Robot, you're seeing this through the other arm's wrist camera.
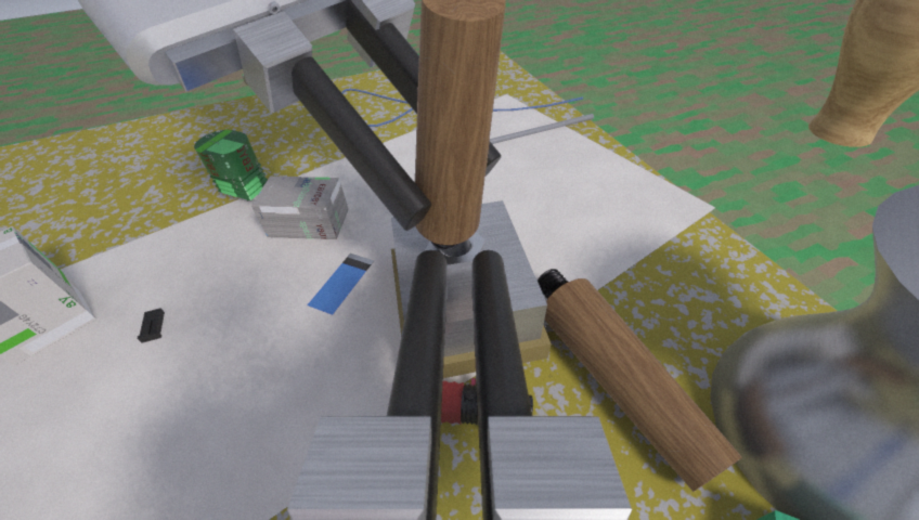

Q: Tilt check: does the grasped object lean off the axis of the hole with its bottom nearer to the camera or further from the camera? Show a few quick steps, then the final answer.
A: If it were straight, the grasped object would be seen about 46° from end-on
It's seen about 35° from end-on
Its top leans 46 - 35 = 11° nearer to the camera, so its bottom points further from the camera
Final answer: Further
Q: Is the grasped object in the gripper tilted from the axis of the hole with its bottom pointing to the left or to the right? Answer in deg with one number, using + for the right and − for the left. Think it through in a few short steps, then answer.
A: Bottom at (445, 238)
50 mm back along its center line: (450, 170)
If it were straight, that would be at (438, 156)
The difference has a component of 11.1 px to the right
At about 2.33 px/mm, that's 11.1 / 2.33 = 4.8 mm
Its top leans asin(4.8 / 50) = 6° that way, so its bottom points to the left
Final answer: -6
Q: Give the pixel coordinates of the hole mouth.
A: (455, 244)
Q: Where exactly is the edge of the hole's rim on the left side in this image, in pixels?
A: (439, 245)
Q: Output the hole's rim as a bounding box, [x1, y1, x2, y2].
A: [439, 233, 471, 255]
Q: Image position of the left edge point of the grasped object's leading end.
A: (431, 239)
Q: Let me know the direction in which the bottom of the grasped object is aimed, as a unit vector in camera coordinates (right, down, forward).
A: [-0.07, 0.53, 0.84]
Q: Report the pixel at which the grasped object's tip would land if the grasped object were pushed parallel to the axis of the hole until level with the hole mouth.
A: (445, 244)
